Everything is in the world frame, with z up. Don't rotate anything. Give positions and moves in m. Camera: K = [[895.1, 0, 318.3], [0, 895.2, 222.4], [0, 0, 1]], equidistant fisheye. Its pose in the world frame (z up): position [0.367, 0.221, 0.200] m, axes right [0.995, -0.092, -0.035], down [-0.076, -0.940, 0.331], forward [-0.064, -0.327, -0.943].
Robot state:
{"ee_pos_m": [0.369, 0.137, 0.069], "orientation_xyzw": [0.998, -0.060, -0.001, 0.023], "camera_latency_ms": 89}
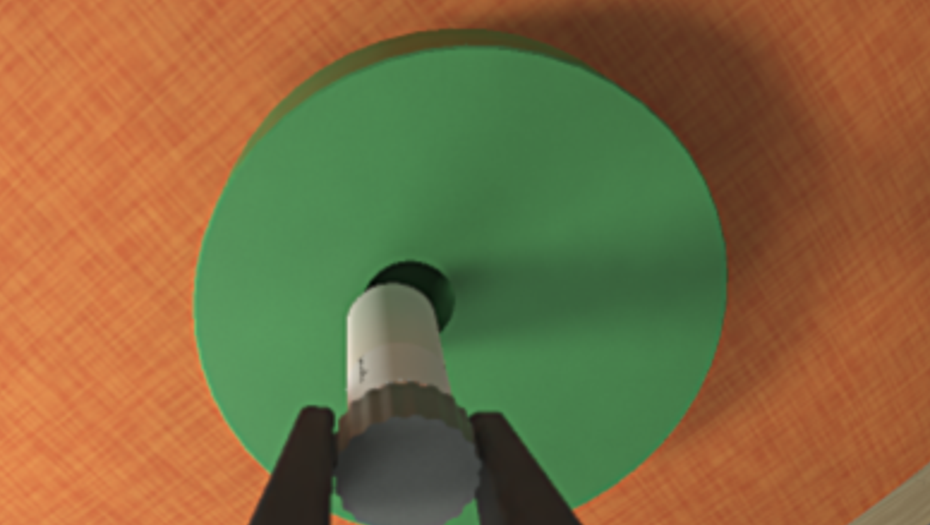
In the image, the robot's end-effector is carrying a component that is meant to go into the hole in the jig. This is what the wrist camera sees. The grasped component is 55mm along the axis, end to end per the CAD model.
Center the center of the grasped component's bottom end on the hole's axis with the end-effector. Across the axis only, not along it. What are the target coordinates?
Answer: [0.373, 0.140, 0.069]

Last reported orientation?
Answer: [0.998, -0.060, -0.001, 0.023]
